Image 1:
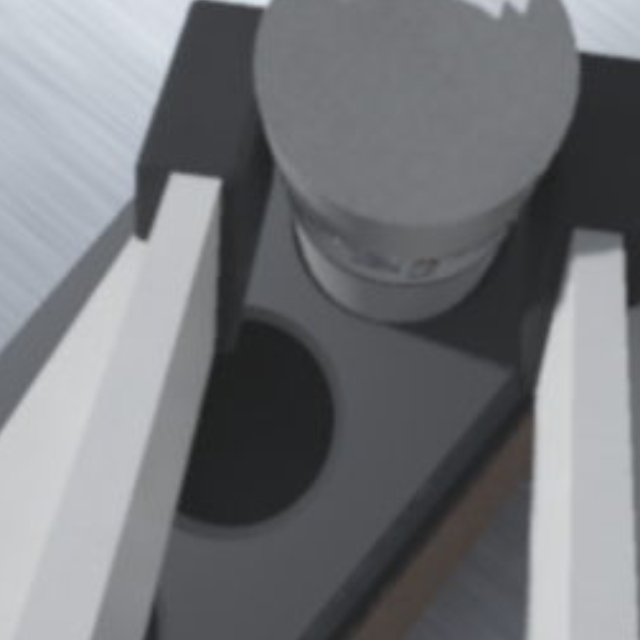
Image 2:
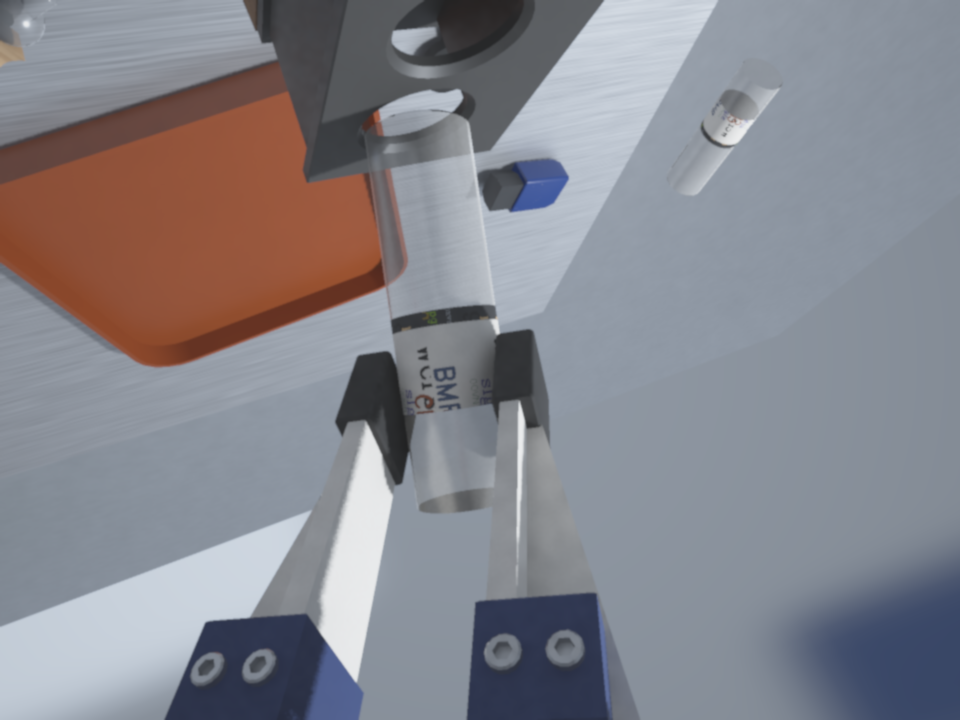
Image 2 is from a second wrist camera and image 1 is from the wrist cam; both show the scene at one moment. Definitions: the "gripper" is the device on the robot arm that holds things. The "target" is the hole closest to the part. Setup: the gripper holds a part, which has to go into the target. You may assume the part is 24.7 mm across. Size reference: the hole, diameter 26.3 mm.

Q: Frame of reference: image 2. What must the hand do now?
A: Swing the part's tail end 10° right, pivoting on its leading end. Shift the part 2.0 mm away from the camera. Then guide it straight in.
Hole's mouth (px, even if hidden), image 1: (402, 212)
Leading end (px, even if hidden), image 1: (398, 225)
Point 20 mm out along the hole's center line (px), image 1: (374, 184)
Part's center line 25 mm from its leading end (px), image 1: (402, 194)
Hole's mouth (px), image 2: (416, 123)
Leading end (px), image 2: (416, 129)
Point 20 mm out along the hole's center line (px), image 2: (443, 201)
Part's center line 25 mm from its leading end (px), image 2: (431, 234)
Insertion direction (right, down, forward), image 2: [-0.32, -0.95, 0.05]
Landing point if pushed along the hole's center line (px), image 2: (413, 120)
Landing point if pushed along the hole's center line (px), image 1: (401, 227)
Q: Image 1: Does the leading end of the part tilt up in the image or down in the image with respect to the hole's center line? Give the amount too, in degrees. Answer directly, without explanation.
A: 1° up
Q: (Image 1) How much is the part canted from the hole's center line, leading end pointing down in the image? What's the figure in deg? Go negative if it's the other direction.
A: -1
